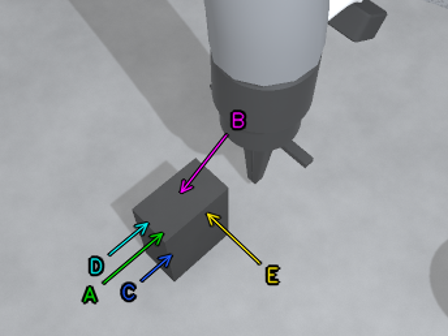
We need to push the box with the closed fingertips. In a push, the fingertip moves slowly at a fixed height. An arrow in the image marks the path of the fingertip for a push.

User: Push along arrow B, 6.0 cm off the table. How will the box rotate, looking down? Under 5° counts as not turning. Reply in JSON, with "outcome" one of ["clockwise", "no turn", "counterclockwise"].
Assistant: {"outcome": "counterclockwise"}
